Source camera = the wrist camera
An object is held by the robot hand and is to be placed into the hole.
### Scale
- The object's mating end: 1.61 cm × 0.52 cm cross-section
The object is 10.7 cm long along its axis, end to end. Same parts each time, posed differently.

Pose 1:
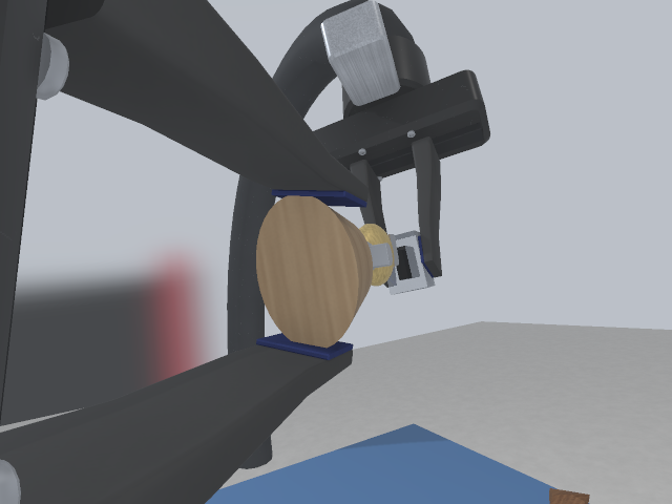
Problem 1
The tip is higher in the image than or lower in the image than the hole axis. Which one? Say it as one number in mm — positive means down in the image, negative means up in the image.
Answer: -7.3
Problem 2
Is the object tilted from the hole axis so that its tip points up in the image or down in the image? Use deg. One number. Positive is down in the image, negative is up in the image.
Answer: -5
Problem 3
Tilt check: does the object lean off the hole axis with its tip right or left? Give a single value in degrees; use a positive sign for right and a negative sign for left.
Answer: -2
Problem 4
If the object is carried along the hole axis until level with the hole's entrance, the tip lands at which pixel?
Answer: (398, 250)
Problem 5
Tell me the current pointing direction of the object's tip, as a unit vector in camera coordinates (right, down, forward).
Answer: [0.37, -0.06, 0.93]

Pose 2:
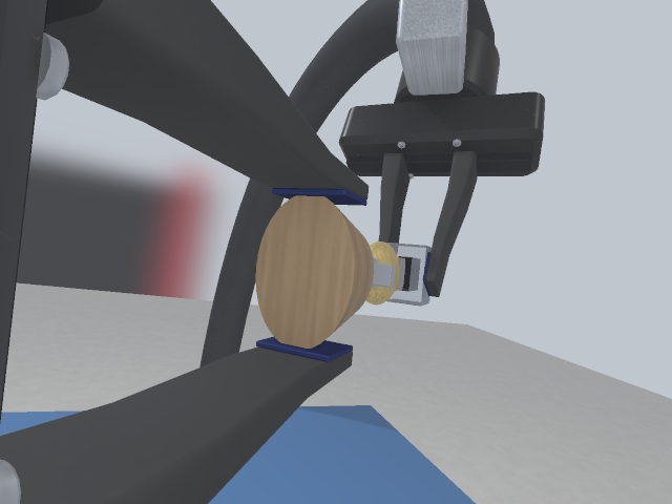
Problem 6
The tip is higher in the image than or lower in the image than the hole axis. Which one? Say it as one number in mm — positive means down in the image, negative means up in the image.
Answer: +0.1
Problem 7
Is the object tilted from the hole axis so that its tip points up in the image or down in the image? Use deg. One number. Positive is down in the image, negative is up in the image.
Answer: 0
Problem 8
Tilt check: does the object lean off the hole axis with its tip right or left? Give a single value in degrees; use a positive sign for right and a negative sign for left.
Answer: 0
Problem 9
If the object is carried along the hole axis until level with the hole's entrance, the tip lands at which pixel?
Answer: (403, 273)
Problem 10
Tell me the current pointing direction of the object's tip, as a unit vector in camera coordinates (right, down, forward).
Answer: [0.41, 0.06, 0.91]

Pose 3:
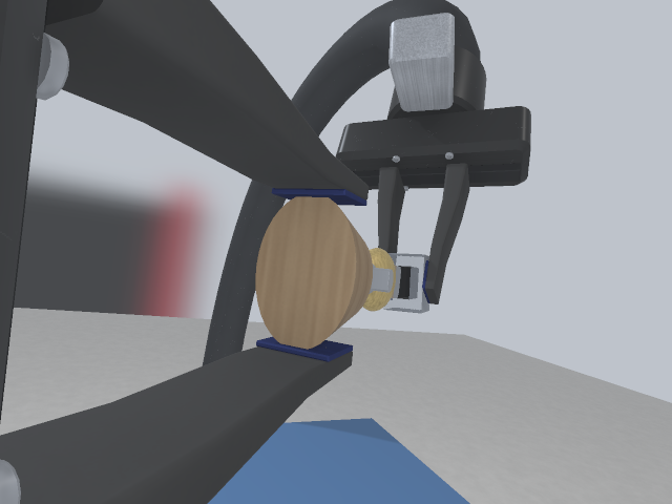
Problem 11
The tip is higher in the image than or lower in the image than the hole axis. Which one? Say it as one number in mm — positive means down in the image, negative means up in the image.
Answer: 0.0
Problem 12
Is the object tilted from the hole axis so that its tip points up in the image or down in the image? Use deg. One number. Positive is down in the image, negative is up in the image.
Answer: +1
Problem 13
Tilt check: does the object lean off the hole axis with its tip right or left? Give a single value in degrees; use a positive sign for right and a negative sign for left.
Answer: -1
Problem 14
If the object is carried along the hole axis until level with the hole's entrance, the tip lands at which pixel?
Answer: (401, 282)
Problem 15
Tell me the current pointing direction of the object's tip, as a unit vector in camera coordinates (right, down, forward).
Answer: [0.38, 0.10, 0.92]

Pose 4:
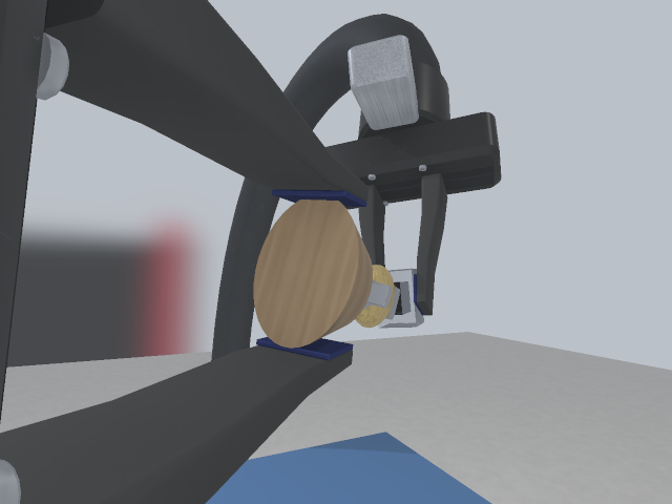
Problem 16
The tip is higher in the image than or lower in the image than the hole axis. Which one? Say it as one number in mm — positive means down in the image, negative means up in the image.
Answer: +2.3
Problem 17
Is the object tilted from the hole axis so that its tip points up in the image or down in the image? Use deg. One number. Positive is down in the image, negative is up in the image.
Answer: +9
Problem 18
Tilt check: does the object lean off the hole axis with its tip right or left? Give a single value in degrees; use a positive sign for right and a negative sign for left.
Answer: -1
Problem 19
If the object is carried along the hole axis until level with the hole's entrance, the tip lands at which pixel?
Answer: (399, 302)
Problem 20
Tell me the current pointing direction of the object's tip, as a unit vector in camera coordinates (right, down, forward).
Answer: [0.37, 0.21, 0.90]

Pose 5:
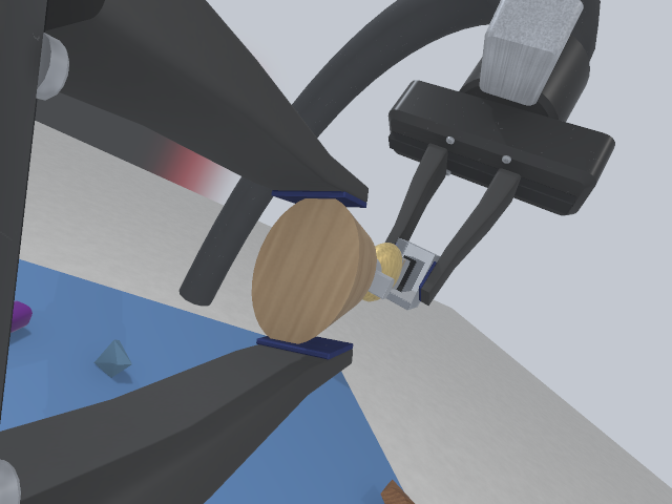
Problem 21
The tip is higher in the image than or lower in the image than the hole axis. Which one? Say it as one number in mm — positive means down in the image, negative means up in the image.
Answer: -0.5
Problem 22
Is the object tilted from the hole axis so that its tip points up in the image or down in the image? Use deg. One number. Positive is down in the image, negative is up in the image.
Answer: 0
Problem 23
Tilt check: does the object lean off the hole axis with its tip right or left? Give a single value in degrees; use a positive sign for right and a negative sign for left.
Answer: 0
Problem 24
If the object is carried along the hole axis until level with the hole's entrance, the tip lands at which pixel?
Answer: (402, 272)
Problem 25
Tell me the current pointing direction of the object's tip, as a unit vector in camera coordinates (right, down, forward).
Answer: [0.41, 0.05, 0.91]

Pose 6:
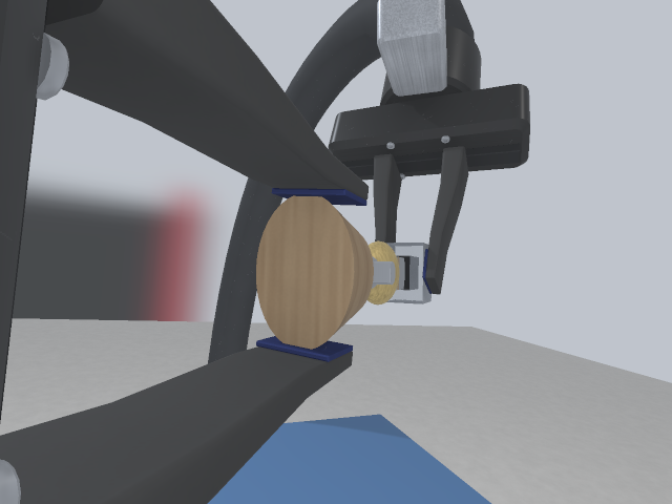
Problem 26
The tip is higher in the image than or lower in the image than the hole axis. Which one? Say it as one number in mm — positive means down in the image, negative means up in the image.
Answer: +0.4
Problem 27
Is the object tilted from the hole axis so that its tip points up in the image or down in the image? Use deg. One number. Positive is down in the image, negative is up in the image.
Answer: 0
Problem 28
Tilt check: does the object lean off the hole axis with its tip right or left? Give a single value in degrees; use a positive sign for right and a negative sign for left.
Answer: 0
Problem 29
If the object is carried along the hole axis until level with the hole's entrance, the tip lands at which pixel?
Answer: (402, 273)
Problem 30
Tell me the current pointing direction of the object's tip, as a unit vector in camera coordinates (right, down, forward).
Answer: [0.41, 0.06, 0.91]

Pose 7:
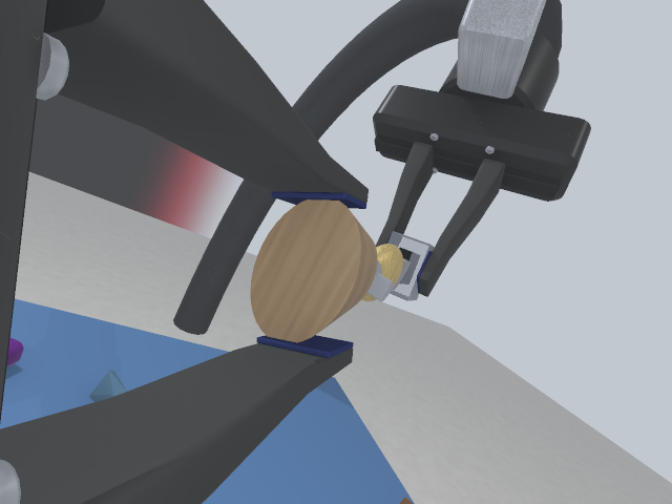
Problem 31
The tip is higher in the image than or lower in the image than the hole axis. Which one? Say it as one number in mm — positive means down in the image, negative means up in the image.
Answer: +4.5
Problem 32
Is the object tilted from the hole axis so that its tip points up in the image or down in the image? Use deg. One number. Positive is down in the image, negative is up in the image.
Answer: -2
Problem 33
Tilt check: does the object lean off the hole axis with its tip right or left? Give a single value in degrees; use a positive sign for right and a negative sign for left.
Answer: +1
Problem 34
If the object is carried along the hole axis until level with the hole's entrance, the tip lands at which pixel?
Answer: (402, 273)
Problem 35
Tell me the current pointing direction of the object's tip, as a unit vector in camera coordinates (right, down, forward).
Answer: [0.41, 0.06, 0.91]

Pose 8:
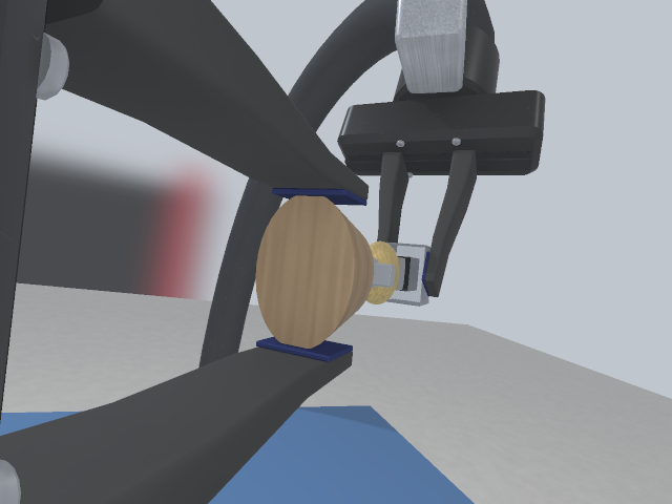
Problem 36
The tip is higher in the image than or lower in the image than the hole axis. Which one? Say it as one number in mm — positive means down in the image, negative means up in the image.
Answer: 0.0
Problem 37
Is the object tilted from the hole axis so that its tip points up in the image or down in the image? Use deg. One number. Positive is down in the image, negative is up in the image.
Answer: 0
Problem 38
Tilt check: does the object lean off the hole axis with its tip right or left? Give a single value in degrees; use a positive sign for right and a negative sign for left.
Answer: 0
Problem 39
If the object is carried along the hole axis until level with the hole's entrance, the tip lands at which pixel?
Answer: (402, 273)
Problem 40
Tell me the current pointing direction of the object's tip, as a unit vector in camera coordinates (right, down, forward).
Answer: [0.41, 0.06, 0.91]
